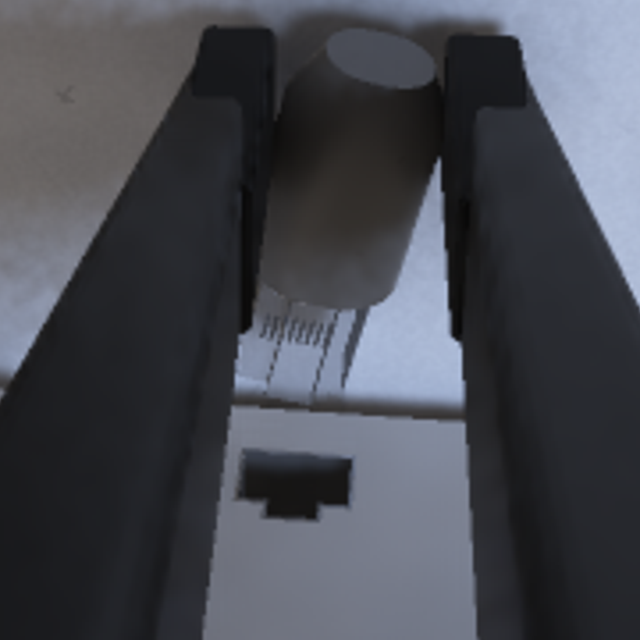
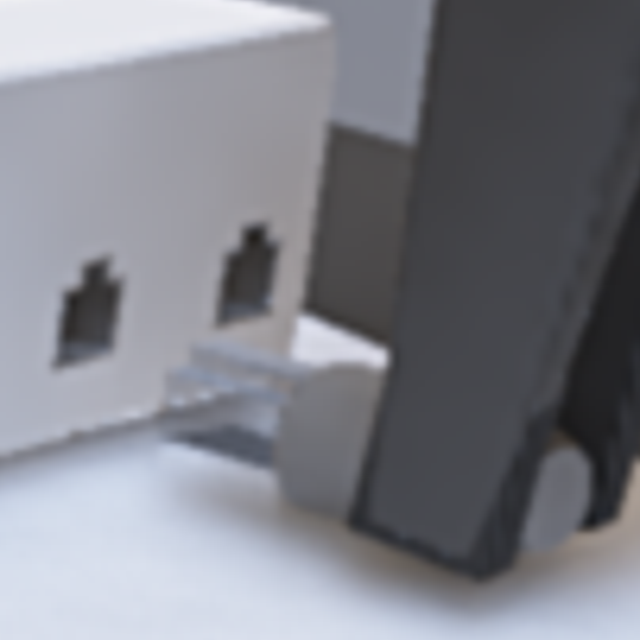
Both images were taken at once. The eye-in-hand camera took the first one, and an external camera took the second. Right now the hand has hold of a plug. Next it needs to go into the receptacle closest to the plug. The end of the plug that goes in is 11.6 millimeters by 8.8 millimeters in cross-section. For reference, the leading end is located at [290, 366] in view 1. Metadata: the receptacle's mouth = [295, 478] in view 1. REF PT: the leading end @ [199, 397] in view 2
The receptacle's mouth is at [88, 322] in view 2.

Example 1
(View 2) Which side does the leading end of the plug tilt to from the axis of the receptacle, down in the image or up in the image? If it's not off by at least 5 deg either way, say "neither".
neither
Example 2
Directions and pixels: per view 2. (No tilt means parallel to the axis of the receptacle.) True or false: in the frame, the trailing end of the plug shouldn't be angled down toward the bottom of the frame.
True
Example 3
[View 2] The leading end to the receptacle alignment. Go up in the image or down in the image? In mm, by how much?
Up, 4.5 mm
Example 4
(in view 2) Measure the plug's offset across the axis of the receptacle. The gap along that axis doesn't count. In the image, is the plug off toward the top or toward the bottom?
Bottom
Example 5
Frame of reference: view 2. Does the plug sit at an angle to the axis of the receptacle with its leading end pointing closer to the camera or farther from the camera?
Farther
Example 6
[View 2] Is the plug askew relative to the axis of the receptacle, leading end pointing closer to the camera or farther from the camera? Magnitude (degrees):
Farther, 11 deg
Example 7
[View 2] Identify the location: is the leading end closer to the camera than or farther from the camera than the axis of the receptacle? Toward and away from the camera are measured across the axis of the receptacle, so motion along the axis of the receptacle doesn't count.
Farther
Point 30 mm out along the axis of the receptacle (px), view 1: [300, 269]
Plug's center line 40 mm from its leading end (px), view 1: [376, 73]
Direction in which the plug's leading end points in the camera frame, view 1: [-0.22, 0.81, 0.54]
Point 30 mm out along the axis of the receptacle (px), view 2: [369, 389]
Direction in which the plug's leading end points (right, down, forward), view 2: [-0.77, -0.29, 0.57]
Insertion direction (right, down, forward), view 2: [-0.88, -0.26, 0.40]
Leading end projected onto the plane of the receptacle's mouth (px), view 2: [87, 370]
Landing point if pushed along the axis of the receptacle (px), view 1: [289, 446]
